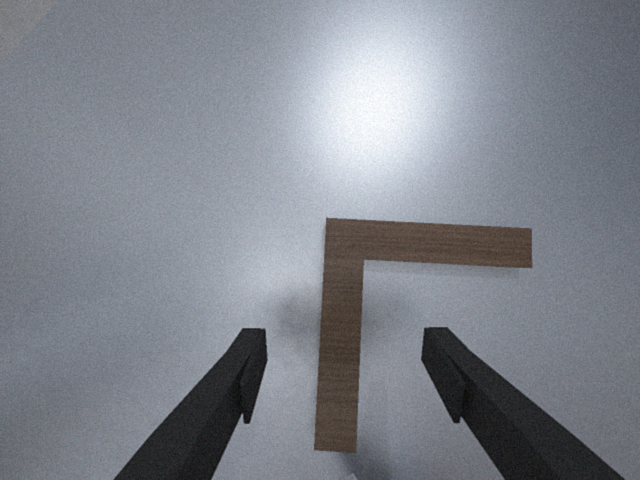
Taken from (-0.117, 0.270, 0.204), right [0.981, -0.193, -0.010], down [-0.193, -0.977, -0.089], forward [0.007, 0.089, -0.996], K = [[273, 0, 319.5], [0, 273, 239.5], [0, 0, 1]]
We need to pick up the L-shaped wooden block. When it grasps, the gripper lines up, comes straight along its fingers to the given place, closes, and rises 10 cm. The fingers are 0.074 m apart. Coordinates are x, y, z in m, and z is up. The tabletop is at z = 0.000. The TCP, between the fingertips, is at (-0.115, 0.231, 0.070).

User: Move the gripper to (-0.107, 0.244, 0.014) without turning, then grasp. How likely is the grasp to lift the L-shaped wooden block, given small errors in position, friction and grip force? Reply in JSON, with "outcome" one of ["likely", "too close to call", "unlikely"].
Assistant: {"outcome": "too close to call"}

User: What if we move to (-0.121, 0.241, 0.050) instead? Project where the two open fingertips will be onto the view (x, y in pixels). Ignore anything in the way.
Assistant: (258, 318) and (393, 317)

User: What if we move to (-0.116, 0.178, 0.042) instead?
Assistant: (290, 426) and (422, 425)

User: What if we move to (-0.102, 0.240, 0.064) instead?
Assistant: (291, 318) and (438, 317)

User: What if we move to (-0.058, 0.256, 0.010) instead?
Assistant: (356, 267) and (462, 266)
